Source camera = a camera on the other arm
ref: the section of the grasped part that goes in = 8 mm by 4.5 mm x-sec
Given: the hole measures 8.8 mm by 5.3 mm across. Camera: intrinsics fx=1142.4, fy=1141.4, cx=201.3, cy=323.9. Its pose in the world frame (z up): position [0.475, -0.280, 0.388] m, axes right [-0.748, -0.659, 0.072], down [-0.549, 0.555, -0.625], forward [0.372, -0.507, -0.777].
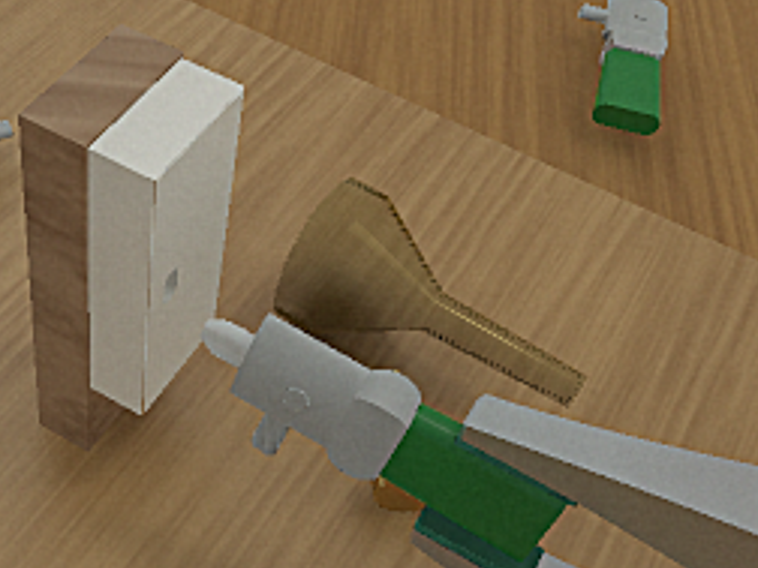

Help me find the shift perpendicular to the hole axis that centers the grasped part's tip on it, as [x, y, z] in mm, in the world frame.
[1.2, -7.0, -2.4]
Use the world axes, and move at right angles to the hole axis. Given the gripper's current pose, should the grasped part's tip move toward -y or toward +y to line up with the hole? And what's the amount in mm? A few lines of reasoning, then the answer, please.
Move toward the bottom of the picture ≈ -4.3 mm, along [-0.14, 0.79, -0.59]
Move further from the camera ≈ 6.1 mm, along [0.10, -0.58, -0.80]
y: -4.3 × 0.79 + 6.1 × -0.58 = -6.9 mm
=> -y, 6.9 mm
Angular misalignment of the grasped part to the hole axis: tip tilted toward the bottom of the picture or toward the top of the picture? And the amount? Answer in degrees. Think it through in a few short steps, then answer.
Tip at (204,328)
50 mm back along its center line: (432,458)
If it were straight, that would be at (437,449)
The difference has a component of 10.1 px toward the bottom of the picture
At about 5.37 px/mm, that's 10.1 / 5.37 = 1.9 mm
Its tail end leans asin(1.9 / 50) = 2° that way, so its tip points toward the top of the picture
=> up, 2°
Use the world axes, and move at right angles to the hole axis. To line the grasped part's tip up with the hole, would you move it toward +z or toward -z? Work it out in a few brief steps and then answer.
Move toward the bottom of the picture ≈ -4.3 mm, along [-0.14, 0.79, -0.59]
Move further from the camera ≈ 6.1 mm, along [0.10, -0.58, -0.80]
z: -4.3 × -0.59 + 6.1 × -0.8 = -2.3 mm
=> -z
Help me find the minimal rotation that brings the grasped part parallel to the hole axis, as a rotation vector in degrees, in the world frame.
[-1, 7, -3]
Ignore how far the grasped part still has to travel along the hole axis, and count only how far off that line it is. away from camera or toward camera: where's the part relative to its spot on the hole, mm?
toward camera, 6.1 mm
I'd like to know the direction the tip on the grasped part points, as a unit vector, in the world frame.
[0.97, 0.22, 0.13]
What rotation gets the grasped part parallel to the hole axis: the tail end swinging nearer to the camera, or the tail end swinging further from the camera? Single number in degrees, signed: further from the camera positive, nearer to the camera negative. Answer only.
-8
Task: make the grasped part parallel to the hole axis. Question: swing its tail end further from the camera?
no
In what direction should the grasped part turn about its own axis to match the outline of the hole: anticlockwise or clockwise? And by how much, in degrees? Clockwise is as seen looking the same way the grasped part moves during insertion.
Hard to tell from this view: probably between 14° clockwise and 21° anticlockwise. A closer look or another angle would help.
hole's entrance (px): (170,286)
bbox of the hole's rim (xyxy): [163, 269, 177, 303]
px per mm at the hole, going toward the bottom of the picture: 4.9
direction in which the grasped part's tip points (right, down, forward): [-0.86, -0.49, 0.15]
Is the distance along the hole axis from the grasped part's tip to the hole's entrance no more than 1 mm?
no
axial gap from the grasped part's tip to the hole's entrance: 12.2 mm
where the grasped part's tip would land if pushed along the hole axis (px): (152,301)
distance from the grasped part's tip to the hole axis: 7.5 mm
